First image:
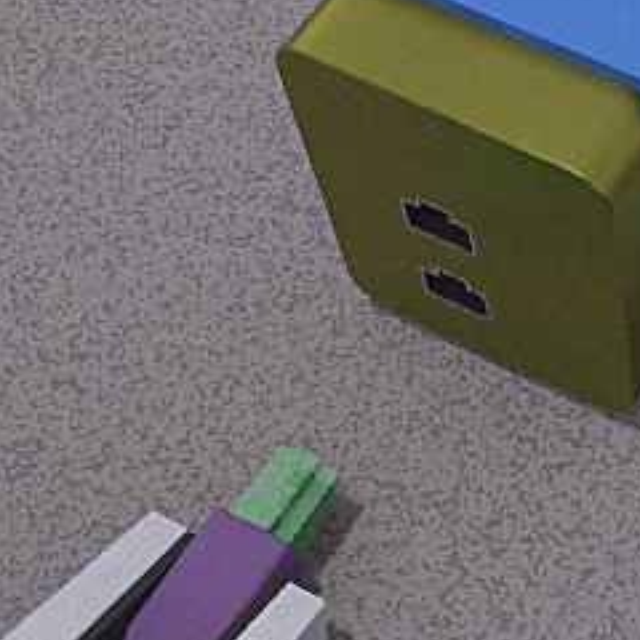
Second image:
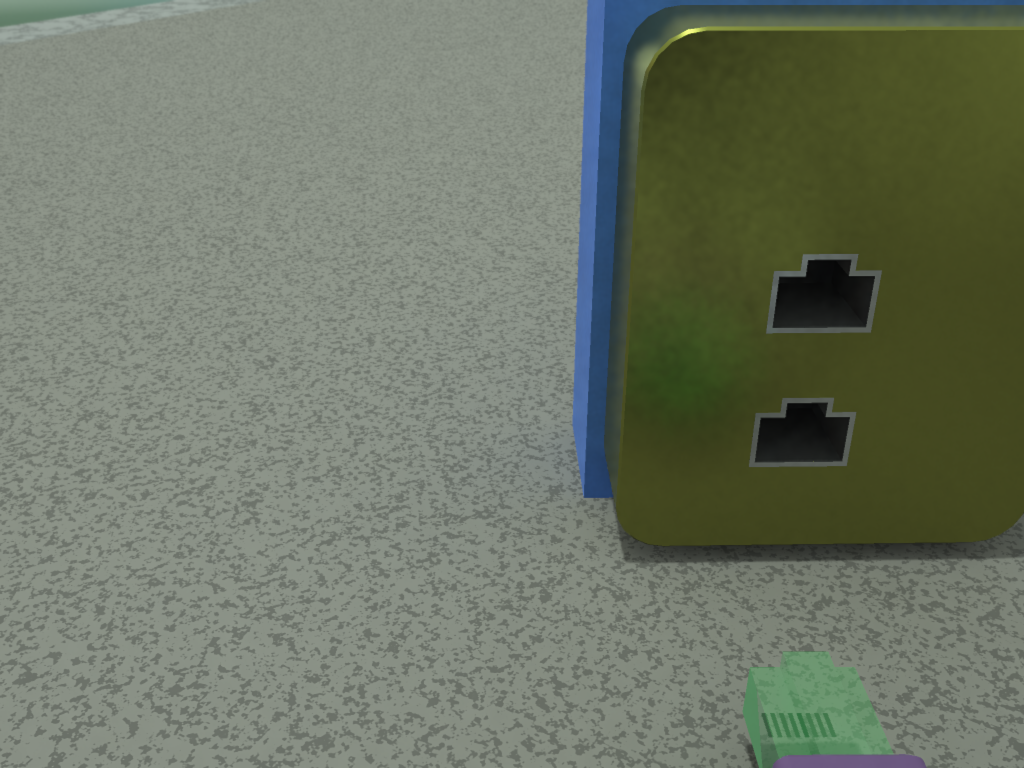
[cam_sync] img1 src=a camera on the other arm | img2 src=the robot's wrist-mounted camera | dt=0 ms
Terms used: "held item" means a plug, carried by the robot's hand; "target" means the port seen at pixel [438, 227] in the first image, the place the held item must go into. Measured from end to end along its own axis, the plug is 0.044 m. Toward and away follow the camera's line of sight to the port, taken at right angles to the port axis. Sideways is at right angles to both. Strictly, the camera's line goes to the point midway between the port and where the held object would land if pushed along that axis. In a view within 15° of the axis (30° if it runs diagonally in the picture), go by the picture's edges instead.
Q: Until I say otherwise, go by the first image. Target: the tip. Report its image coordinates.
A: [314, 465]
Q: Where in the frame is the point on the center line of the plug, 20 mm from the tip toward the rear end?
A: [243, 564]
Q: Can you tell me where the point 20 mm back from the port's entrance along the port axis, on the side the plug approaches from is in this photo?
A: [368, 322]
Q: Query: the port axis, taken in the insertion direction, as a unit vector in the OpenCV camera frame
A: [0.45, -0.75, 0.48]
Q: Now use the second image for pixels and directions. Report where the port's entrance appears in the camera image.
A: [823, 302]
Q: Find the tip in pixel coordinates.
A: [797, 687]
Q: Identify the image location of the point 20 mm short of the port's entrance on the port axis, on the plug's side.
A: [876, 374]
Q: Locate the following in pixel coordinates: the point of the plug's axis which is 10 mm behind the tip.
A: [823, 758]
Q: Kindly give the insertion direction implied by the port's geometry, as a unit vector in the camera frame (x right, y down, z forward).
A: [-0.03, -0.47, 0.88]
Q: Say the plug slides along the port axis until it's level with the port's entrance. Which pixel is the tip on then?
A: [732, 512]
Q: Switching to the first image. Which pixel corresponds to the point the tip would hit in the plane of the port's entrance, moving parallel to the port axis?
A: [425, 311]
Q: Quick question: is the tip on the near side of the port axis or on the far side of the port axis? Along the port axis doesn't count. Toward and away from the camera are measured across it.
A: Far side
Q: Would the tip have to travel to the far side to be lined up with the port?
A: No
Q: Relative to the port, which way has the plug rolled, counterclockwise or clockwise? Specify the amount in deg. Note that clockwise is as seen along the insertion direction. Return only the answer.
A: 0.9° clockwise
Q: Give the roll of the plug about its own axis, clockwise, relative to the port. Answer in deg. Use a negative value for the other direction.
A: 0.9
